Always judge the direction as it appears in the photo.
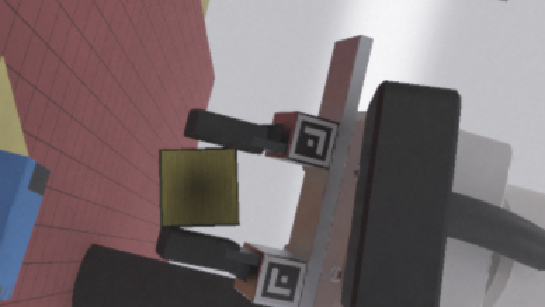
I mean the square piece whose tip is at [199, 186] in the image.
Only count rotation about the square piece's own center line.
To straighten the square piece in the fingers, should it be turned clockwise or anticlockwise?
Clockwise
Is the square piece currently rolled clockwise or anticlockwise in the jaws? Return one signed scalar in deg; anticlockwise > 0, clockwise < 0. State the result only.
15
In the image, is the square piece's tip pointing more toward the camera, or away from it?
Toward
